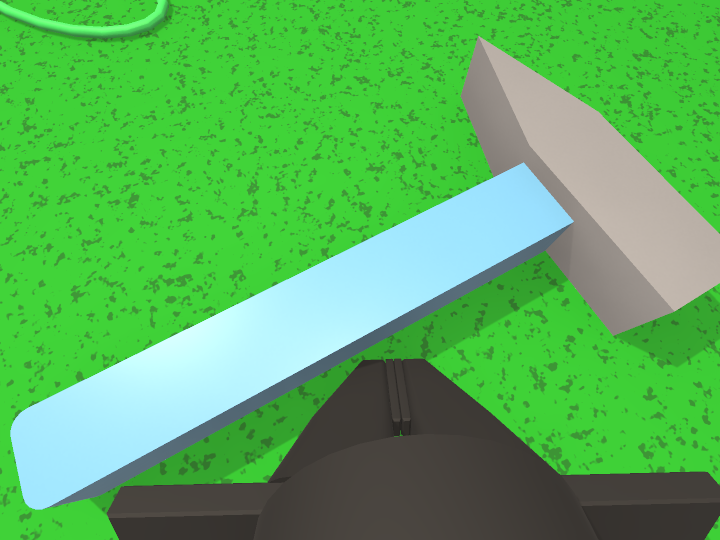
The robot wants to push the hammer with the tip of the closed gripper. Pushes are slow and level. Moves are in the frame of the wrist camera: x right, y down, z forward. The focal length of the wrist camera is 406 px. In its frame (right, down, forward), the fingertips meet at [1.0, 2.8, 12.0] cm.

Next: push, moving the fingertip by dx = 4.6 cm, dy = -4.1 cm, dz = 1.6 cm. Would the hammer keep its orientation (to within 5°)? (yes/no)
no

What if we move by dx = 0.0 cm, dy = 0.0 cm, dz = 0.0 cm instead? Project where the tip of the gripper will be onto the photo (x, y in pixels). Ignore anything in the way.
[393, 365]

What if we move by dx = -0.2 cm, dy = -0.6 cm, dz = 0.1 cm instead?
[387, 344]
